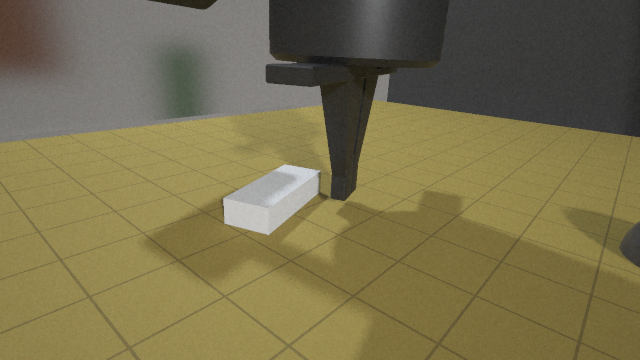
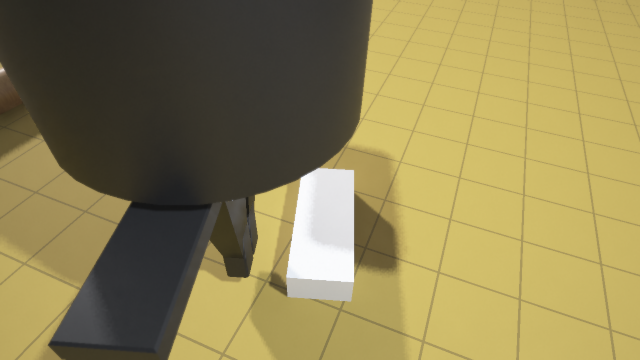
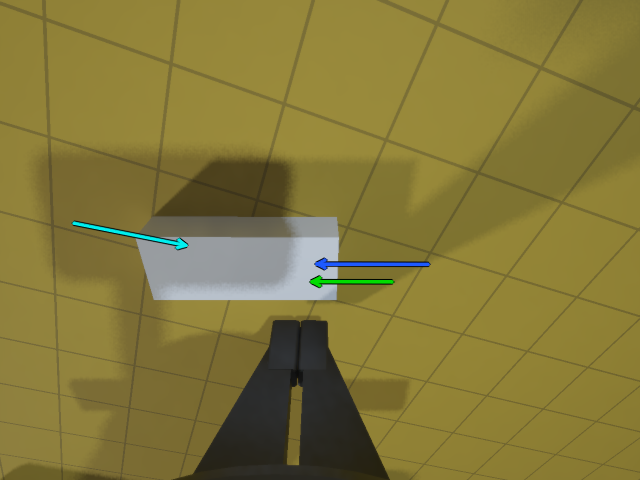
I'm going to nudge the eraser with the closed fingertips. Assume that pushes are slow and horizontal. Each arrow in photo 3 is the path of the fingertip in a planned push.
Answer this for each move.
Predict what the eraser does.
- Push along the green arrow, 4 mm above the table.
It slides, and turns clockwise by about 10° (seen from above).
